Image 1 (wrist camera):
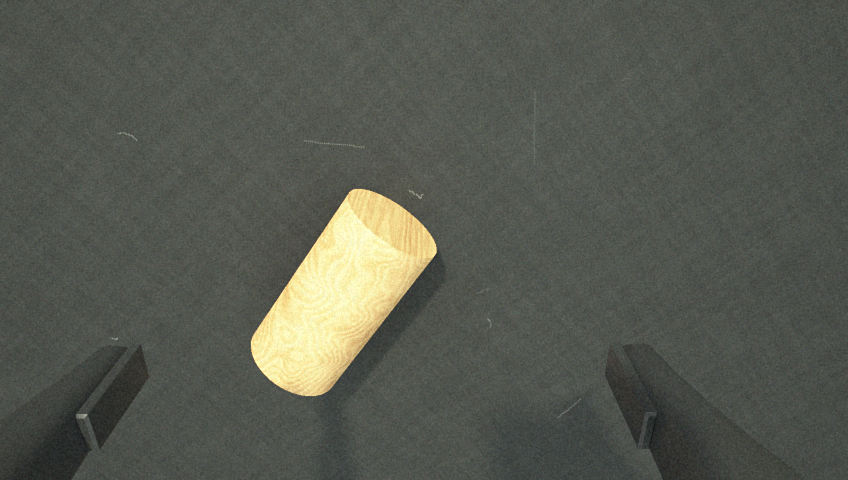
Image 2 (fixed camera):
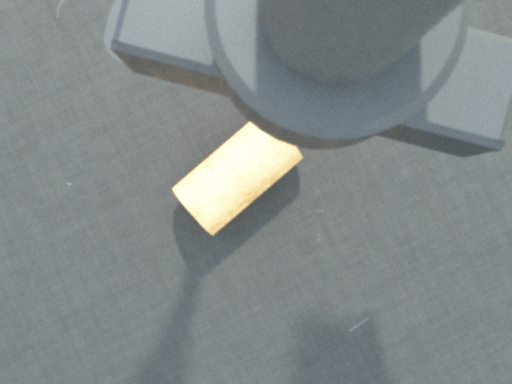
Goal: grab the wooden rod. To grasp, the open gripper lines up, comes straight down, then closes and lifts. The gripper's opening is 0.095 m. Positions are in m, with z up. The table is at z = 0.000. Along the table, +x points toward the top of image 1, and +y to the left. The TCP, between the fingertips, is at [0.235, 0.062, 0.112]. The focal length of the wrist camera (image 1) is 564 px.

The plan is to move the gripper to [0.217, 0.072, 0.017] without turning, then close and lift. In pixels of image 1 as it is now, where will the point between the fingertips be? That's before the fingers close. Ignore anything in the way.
[371, 239]

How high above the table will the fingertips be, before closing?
0.017 m

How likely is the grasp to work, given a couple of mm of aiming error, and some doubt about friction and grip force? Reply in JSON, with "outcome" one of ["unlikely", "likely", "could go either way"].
{"outcome": "could go either way"}
